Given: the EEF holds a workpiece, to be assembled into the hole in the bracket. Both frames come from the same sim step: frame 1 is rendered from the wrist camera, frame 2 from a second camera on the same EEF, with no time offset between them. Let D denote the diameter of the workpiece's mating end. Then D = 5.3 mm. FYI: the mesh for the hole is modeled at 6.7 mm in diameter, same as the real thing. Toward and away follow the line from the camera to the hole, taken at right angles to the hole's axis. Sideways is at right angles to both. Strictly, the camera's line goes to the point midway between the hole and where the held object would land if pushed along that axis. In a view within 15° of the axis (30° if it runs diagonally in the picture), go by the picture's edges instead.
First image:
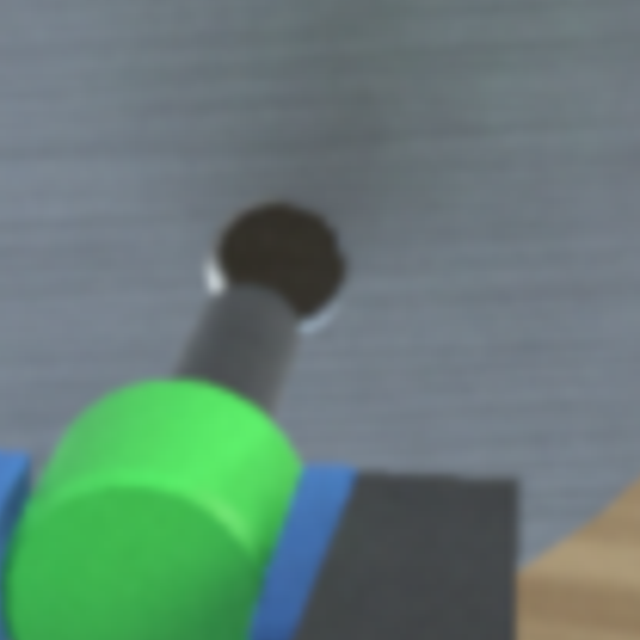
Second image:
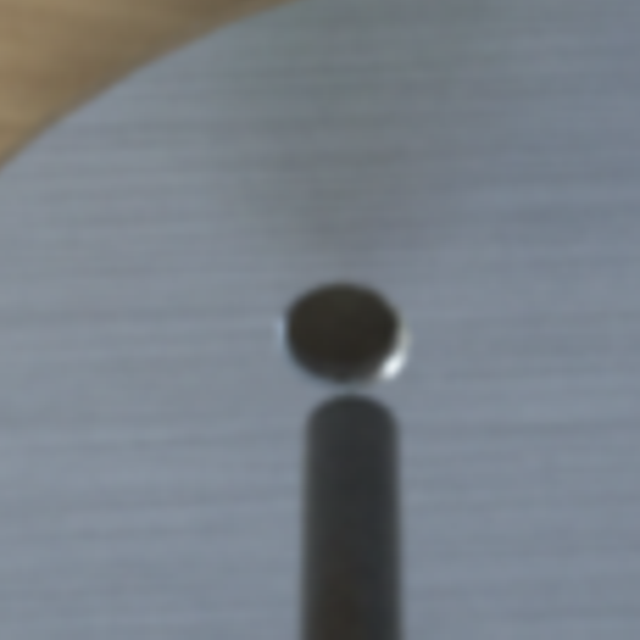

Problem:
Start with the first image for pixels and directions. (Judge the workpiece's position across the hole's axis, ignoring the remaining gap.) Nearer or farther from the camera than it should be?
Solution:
farther
